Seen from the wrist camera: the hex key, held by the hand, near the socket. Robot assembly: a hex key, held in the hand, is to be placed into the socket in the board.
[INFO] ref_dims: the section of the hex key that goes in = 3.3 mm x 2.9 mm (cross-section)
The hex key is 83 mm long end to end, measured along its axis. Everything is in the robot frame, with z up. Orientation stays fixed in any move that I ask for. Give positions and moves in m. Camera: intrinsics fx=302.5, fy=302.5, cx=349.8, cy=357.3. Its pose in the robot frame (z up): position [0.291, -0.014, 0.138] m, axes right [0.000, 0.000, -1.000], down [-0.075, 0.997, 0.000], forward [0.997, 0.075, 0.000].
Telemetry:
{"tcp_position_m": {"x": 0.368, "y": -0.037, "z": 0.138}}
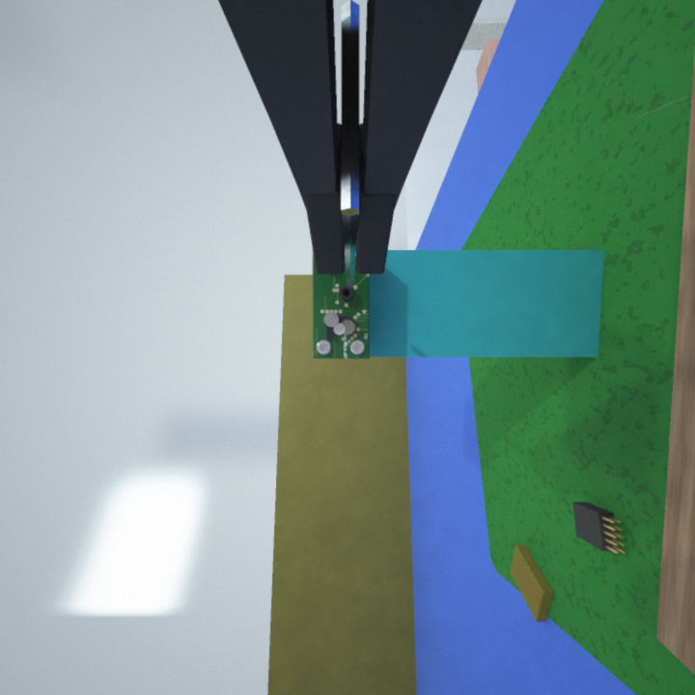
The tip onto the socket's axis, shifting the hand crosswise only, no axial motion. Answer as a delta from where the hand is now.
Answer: {"x": 0.000, "y": 0.002, "z": 0.002}
